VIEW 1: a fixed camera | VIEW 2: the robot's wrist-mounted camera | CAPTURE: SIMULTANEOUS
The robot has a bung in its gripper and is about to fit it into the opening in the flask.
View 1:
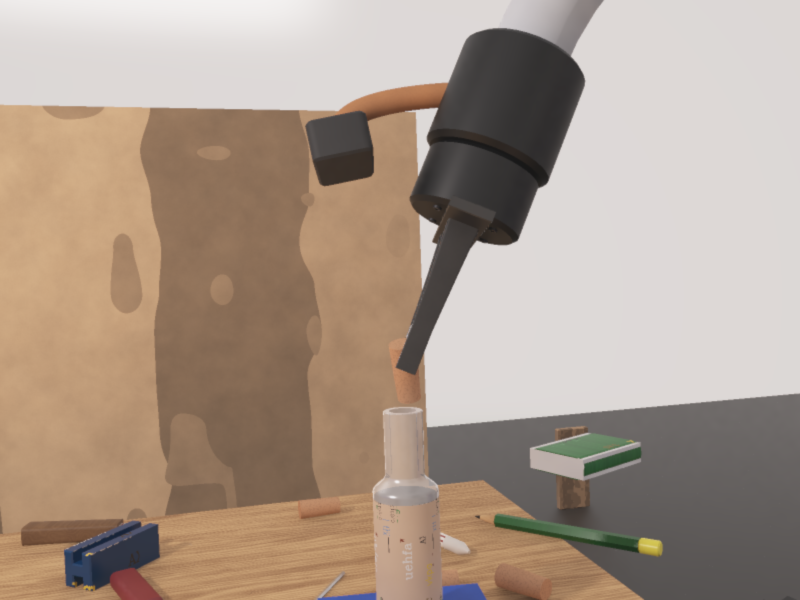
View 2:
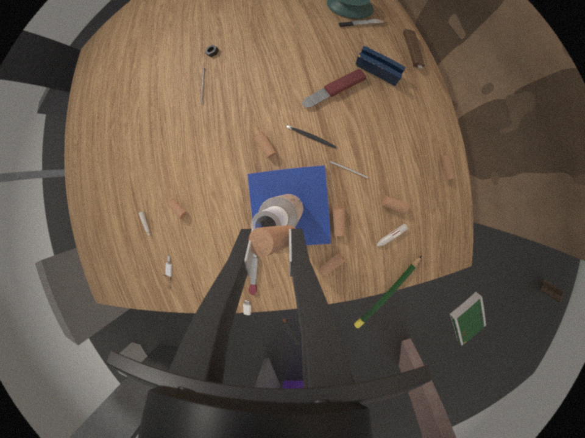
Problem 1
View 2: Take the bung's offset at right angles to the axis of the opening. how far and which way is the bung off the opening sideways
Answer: 17 mm right
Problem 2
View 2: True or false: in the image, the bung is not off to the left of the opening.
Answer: True
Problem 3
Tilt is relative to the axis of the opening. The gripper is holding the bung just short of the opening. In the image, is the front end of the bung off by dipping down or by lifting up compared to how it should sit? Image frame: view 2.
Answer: down
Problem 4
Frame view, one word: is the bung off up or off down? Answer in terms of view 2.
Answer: down
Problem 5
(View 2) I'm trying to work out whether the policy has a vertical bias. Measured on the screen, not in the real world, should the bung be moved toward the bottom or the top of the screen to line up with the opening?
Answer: Top
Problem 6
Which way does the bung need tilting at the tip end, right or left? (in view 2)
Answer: Left
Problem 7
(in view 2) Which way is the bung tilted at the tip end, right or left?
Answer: Right
